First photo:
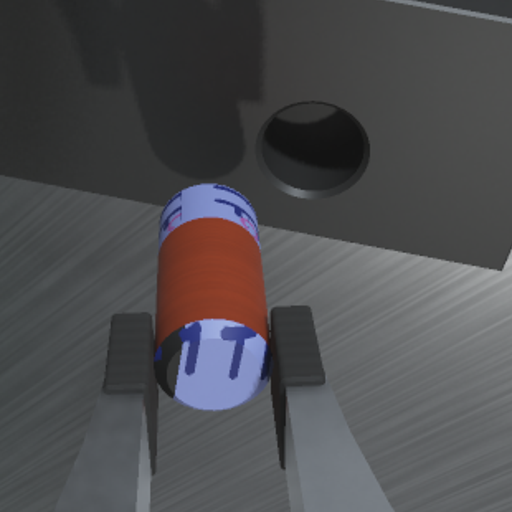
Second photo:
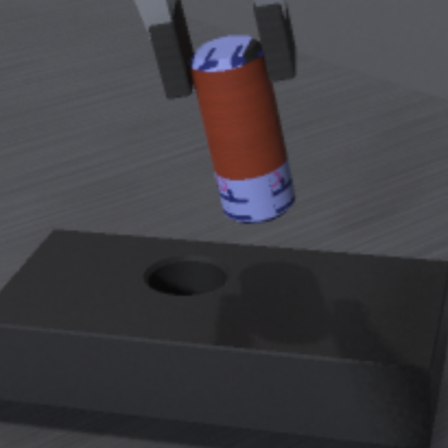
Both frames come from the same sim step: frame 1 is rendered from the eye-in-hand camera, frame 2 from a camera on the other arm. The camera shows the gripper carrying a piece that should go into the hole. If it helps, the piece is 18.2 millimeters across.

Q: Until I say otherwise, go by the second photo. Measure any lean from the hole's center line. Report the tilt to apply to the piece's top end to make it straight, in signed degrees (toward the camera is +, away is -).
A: -4°

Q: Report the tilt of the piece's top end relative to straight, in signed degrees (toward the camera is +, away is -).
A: +4°

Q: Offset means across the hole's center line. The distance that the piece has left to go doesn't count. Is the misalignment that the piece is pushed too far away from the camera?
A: Yes

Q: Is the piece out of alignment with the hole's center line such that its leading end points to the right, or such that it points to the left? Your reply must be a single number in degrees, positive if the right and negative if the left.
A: 10

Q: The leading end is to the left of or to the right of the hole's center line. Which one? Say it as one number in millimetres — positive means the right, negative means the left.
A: 19

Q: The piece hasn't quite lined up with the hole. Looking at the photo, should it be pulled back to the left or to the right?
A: It should be pulled back to the left.
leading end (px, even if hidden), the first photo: [208, 221]
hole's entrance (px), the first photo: [312, 151]
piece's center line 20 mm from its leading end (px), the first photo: [210, 283]
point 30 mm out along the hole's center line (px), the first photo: [301, 248]
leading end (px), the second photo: [260, 209]
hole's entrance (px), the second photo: [187, 274]
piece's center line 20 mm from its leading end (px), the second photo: [245, 137]
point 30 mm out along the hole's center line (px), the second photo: [181, 163]
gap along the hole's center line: 15 mm
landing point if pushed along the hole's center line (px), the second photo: [262, 263]
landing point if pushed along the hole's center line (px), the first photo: [218, 177]

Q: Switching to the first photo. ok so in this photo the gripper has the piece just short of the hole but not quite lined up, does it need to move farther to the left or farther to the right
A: farther to the right

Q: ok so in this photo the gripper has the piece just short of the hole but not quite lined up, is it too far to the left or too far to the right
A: too far to the left
